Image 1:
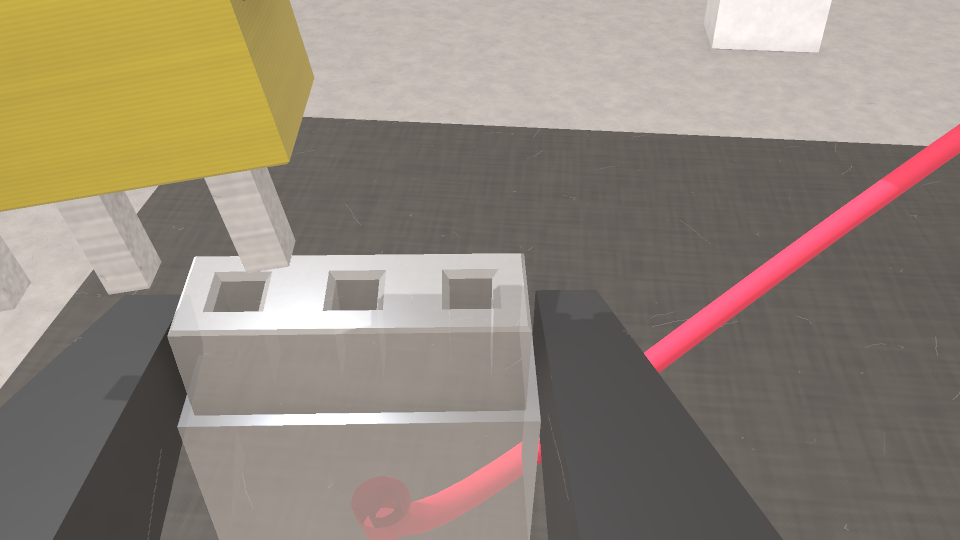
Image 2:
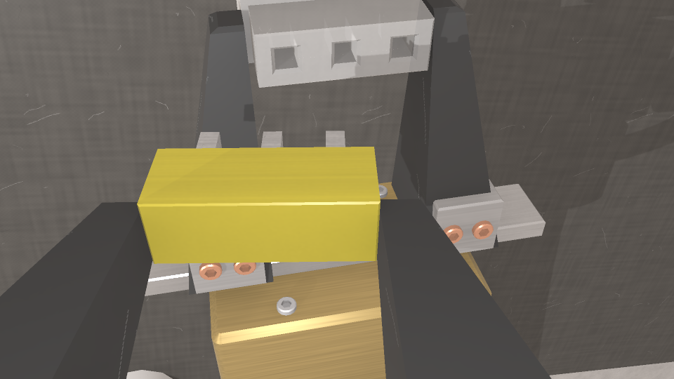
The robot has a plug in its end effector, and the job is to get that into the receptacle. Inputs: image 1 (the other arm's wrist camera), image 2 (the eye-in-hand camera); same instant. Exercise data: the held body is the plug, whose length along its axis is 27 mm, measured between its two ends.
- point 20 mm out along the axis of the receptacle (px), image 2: x=370, y=111

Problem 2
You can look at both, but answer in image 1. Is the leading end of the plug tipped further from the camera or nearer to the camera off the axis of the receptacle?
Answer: nearer

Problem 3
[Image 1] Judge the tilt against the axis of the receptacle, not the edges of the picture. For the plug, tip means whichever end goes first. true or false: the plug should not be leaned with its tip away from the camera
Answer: false
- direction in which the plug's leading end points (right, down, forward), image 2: [-0.02, -0.63, 0.77]
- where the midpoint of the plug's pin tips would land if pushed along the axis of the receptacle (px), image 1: x=167, y=367
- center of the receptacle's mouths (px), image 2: x=346, y=54
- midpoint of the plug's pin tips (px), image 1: x=135, y=277
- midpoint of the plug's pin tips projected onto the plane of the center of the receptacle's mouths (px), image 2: x=266, y=106
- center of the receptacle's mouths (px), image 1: x=355, y=289
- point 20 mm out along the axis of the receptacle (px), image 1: x=335, y=123
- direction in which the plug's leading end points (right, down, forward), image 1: [0.17, 0.77, 0.61]
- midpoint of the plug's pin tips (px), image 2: x=273, y=139
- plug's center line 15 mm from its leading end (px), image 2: x=267, y=187

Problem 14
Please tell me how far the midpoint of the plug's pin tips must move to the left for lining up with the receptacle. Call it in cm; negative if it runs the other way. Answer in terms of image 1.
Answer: -1.91

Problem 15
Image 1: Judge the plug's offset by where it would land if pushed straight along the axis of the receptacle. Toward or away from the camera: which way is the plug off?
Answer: Toward the camera

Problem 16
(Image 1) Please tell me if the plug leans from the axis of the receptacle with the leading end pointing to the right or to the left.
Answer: right

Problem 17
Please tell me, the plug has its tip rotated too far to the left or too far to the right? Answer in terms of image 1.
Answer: Too far to the right.
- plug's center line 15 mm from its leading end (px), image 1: x=49, y=122
